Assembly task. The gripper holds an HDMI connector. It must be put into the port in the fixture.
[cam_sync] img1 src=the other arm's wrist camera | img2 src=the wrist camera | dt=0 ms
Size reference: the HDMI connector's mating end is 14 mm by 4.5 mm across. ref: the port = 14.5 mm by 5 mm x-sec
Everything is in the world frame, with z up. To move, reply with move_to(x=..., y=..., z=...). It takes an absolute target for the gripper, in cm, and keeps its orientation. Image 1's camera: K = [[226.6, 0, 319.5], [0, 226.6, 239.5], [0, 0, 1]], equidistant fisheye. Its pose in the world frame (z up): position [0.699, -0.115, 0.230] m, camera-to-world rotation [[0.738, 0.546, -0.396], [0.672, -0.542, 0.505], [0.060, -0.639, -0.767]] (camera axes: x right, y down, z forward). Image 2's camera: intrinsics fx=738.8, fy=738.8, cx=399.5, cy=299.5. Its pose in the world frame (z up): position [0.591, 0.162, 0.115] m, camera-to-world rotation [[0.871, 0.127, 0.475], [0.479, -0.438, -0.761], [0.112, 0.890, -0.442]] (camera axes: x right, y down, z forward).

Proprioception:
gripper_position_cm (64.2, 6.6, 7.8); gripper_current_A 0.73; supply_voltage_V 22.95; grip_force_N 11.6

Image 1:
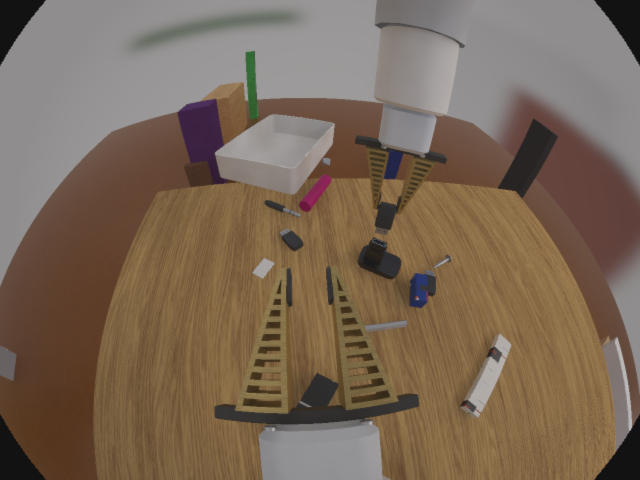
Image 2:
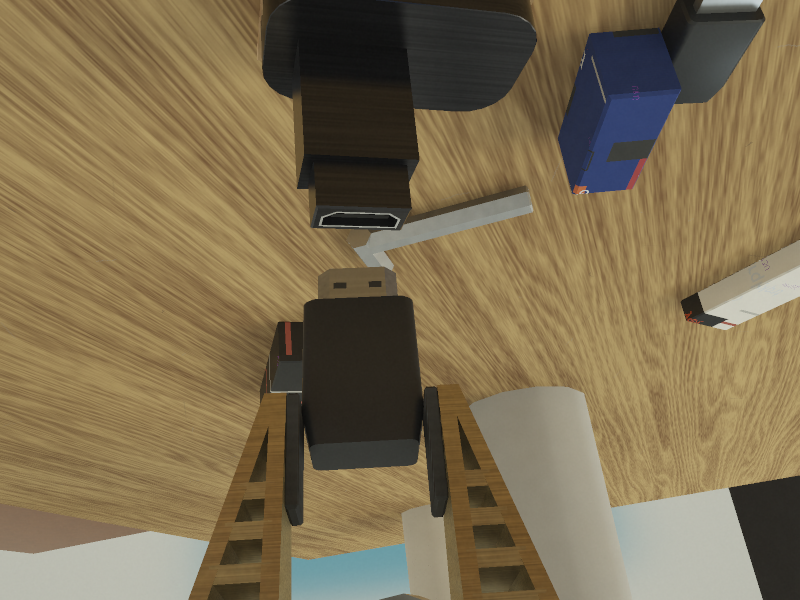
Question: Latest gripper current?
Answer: 0.73 A
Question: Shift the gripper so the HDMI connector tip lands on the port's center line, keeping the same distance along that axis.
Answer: move_to(x=64.5, y=6.4, z=7.8)
